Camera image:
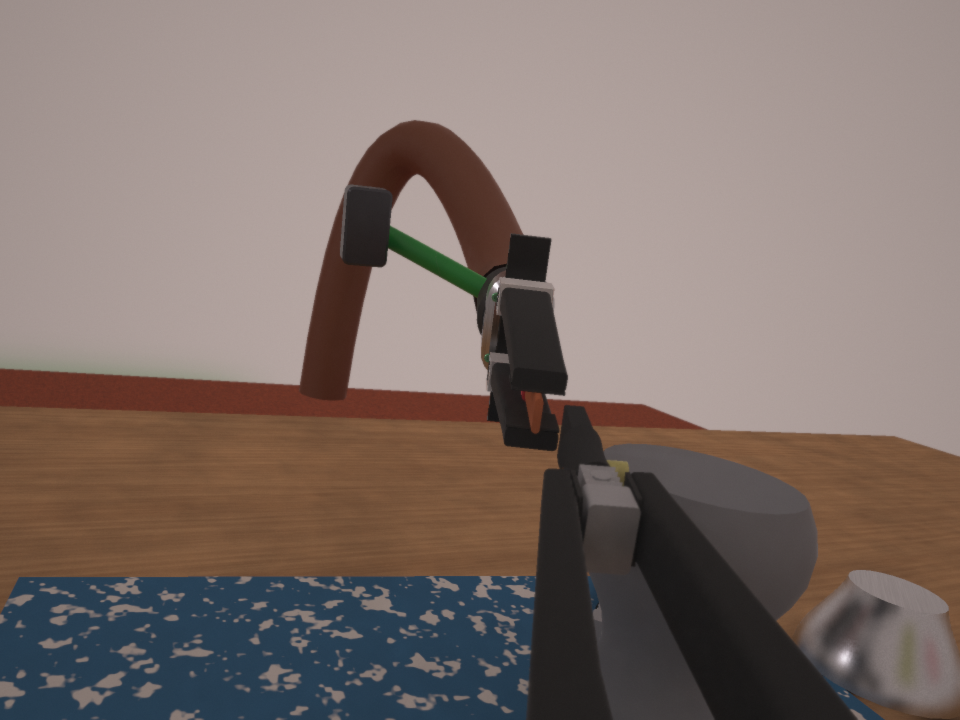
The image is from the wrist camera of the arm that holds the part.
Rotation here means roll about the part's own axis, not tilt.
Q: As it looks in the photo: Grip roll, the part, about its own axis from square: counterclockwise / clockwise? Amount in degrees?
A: 3° clockwise
